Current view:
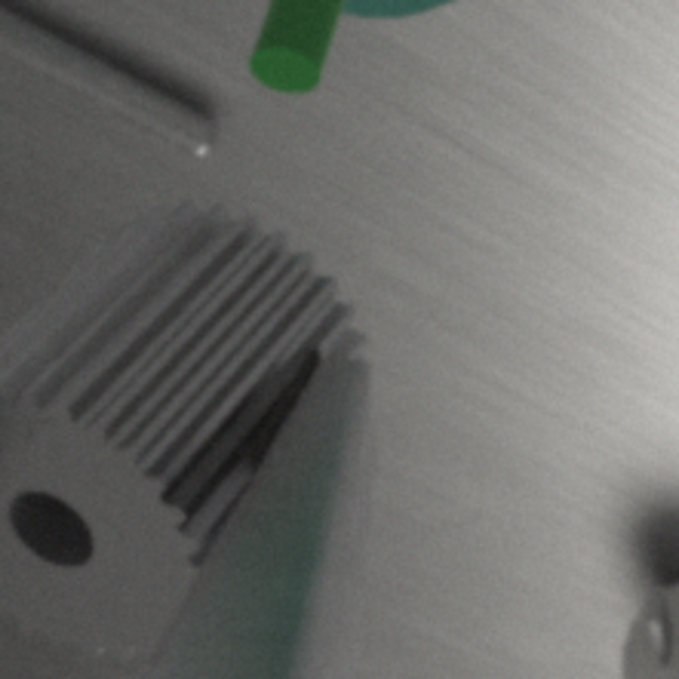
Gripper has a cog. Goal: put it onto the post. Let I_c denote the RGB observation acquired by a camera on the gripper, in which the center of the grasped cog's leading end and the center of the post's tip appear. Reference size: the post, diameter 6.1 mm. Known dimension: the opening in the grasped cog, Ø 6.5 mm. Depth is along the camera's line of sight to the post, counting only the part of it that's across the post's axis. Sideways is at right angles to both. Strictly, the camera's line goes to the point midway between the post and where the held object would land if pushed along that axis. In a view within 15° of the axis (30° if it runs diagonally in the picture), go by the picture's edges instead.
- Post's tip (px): [284, 71]
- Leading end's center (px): [234, 328]
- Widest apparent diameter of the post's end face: 74 px
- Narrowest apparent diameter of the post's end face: 44 px
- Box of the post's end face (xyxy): [248, 47, 320, 94]
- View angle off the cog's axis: 49°
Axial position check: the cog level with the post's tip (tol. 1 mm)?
No
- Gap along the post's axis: 26 mm
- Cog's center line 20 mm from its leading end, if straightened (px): [157, 574]
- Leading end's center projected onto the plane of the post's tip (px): [316, 70]
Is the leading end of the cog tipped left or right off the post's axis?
Right
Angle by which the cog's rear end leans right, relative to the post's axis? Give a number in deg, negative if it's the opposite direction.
-19
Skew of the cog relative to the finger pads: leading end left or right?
Right
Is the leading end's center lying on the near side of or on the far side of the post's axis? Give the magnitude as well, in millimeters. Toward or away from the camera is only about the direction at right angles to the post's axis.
Near side, 1 mm
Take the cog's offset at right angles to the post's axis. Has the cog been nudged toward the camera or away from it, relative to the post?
Toward it
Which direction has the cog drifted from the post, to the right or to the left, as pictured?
It has drifted to the right.
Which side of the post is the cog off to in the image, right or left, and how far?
Right, 2 mm
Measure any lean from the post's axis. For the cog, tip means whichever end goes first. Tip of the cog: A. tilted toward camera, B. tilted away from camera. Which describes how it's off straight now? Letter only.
B
